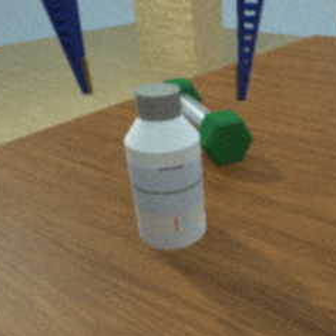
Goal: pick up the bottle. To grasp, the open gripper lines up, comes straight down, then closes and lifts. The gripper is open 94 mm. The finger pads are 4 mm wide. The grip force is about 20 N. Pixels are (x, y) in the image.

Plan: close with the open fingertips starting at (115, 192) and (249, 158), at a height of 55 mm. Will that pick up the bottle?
No.
